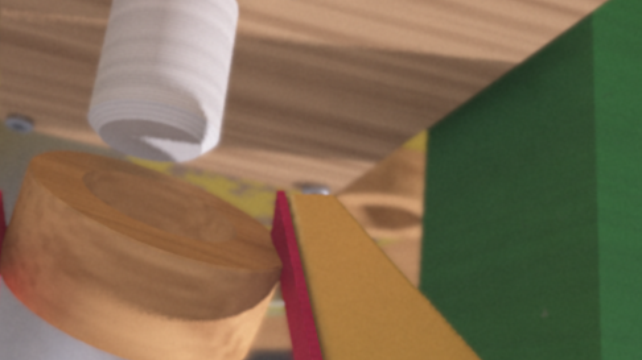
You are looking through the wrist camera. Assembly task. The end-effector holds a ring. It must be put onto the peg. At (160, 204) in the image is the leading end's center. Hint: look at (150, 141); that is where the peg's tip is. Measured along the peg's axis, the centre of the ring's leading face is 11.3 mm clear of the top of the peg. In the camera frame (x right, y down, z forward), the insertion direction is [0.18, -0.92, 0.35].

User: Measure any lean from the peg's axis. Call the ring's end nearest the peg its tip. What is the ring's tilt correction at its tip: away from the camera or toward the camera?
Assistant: The tip needs 34° away from the camera.
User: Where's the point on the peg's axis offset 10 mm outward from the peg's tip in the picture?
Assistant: (137, 207)
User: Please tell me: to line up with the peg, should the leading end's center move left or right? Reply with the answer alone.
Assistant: Left
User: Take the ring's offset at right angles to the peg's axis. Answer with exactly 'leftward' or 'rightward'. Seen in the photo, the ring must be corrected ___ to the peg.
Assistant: leftward
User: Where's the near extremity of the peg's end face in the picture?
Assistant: (153, 121)
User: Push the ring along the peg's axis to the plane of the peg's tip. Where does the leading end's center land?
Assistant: (174, 124)
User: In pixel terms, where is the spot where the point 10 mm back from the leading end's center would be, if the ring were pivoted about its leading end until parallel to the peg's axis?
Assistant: (146, 279)
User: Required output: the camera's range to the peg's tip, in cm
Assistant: 11.4 cm
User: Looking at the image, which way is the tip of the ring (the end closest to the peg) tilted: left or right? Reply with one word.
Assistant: right
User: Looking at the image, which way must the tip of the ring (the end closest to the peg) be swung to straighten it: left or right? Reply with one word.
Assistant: left
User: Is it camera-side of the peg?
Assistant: Yes.
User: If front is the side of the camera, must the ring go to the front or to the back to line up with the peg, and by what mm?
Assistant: To the back, 7 mm.
